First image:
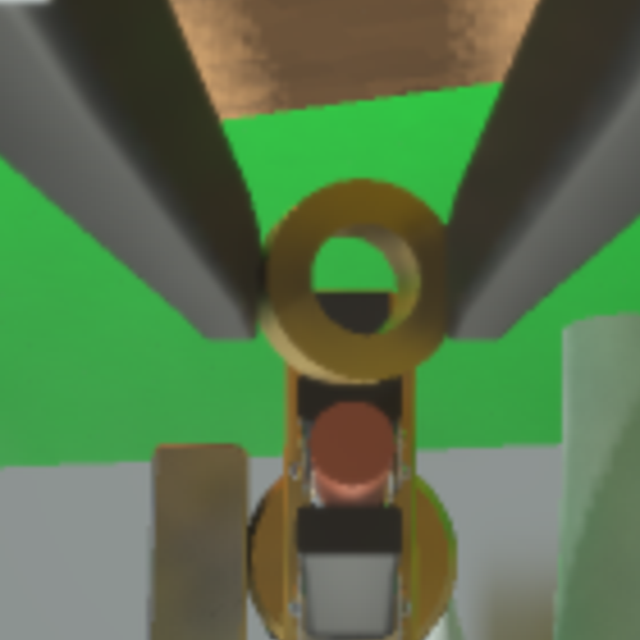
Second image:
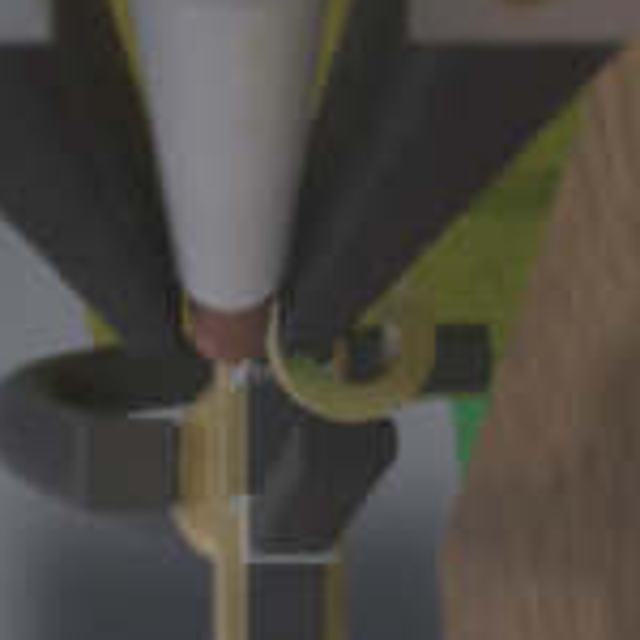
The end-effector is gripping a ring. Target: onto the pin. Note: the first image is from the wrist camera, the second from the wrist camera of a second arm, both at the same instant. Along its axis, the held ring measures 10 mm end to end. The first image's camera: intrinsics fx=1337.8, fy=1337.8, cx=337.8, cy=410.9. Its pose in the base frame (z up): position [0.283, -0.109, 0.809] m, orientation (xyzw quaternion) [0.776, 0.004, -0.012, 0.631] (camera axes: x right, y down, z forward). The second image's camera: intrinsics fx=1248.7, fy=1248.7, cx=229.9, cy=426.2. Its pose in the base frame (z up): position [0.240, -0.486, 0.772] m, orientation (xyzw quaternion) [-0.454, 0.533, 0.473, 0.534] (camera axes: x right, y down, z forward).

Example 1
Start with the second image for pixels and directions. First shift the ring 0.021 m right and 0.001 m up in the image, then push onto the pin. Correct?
No. That move goes the wrong way. Tilt the ring's tail end 8.0 deg right and 15.5 deg down in the image, pivoting on its leading end. Shift the ring 0.021 m left and 0.001 m up in the image. Then push it straight on.
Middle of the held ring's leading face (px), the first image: (346, 289)
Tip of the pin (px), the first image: (352, 443)
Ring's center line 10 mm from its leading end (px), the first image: (366, 279)
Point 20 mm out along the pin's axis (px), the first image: (352, 417)
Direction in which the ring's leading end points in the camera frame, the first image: [-0.26, 0.04, 0.97]
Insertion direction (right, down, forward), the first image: [0.01, 0.18, 0.98]
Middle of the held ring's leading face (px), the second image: (357, 340)
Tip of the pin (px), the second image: (230, 326)
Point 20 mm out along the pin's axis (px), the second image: (230, 351)
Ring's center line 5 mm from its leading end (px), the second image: (350, 338)
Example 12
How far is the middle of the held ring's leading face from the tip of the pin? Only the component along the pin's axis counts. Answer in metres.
Unclear at this size: about 0.000 to 0.012 m. A closer look would help.
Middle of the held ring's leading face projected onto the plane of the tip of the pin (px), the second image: (361, 332)
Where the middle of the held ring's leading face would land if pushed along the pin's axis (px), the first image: (346, 301)
